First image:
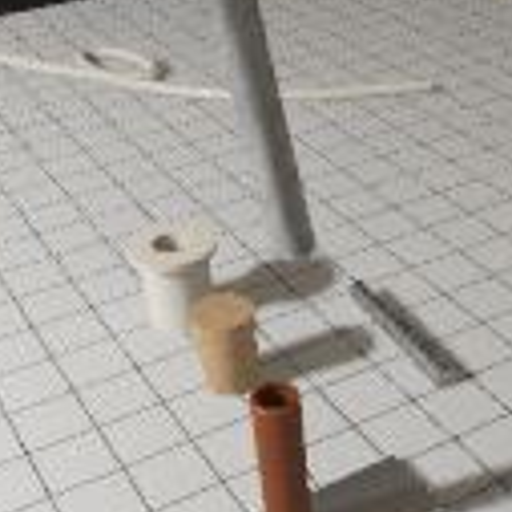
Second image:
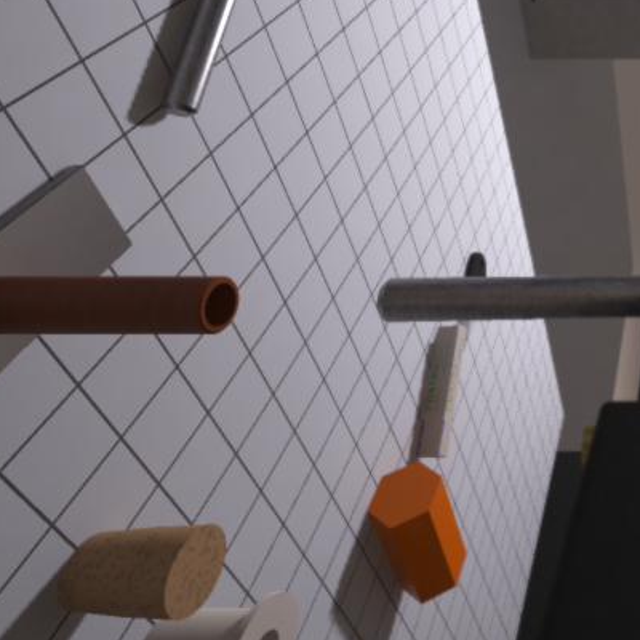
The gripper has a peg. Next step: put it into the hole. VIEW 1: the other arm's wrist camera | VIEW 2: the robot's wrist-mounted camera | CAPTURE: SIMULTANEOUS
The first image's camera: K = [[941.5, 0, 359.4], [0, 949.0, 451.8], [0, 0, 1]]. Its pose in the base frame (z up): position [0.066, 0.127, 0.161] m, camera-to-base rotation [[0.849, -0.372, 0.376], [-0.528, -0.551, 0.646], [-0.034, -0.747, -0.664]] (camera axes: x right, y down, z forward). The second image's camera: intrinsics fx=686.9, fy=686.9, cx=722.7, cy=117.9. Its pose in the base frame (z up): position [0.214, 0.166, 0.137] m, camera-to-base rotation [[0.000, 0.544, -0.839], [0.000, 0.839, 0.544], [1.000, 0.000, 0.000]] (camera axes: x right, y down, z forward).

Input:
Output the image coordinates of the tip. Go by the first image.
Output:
(296, 254)
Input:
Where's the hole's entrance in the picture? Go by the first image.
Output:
(274, 396)
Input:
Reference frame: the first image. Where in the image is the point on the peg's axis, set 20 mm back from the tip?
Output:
(268, 143)
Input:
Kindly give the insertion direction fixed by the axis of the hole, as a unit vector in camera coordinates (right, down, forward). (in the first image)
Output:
[0.03, 0.75, 0.66]
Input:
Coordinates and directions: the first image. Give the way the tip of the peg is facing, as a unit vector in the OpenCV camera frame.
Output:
[0.19, 0.75, 0.63]
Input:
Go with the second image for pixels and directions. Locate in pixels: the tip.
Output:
(382, 299)
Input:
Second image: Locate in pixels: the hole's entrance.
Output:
(220, 304)
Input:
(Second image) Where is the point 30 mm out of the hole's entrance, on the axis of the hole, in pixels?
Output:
(383, 304)
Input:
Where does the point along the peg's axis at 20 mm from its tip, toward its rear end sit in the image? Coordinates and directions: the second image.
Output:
(501, 298)
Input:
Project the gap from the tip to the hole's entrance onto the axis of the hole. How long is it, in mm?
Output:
33.4 mm
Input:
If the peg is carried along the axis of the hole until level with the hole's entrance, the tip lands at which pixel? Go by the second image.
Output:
(190, 299)
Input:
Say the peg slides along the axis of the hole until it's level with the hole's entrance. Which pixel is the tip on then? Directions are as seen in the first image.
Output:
(310, 404)
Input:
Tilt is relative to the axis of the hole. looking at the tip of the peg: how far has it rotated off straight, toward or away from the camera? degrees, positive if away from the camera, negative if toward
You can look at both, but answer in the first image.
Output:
-3°
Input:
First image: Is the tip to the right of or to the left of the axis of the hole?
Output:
Right
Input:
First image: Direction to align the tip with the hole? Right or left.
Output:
Left
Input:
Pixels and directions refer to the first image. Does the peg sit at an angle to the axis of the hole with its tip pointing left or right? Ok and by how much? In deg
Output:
Right, 9 deg
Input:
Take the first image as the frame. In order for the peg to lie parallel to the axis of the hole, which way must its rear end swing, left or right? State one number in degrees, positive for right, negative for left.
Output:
+9
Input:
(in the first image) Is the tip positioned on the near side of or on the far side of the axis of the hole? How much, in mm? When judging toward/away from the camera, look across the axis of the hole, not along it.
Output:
Near side, 3.8 mm
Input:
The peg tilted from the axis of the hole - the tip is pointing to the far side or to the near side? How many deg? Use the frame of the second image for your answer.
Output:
Near side, 9 deg
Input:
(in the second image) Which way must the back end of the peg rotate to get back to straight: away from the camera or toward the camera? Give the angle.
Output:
Toward the camera, 9°
